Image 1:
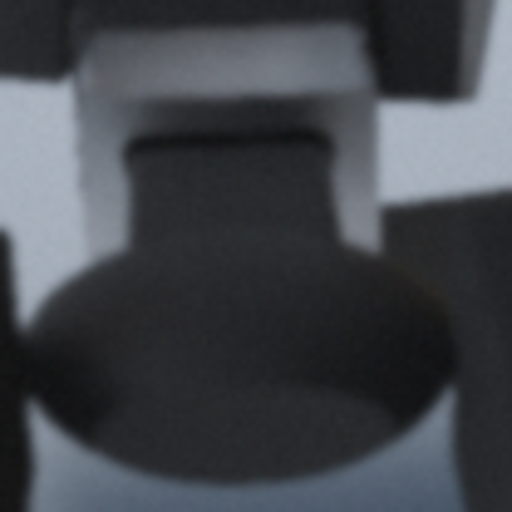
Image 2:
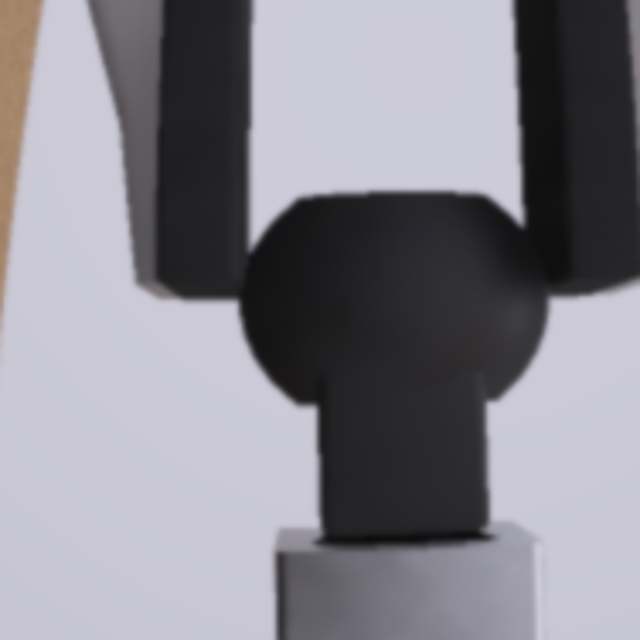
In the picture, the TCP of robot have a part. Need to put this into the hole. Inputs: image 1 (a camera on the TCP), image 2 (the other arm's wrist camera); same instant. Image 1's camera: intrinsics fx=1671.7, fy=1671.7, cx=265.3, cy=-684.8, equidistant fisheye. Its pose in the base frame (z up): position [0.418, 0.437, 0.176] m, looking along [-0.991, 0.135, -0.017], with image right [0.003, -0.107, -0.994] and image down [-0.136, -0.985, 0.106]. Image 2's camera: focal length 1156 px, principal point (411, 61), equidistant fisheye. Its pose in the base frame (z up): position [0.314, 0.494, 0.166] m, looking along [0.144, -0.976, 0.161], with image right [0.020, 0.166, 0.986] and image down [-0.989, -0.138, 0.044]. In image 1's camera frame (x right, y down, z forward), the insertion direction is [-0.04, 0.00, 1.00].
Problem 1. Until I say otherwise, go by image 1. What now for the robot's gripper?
It's lined up and straight, so guide it straight in.
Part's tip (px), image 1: (231, 197)
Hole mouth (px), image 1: (230, 193)
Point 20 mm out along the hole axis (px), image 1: (236, 323)
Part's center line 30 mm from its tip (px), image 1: (242, 409)
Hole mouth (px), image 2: (402, 536)
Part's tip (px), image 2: (402, 527)
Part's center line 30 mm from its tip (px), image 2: (393, 230)
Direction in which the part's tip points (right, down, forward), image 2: [0.03, 0.96, -0.28]
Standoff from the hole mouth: 0.9 mm
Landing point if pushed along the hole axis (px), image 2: (402, 536)
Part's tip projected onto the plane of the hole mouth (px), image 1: (230, 192)

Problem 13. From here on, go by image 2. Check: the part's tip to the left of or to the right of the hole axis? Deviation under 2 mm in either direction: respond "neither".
neither
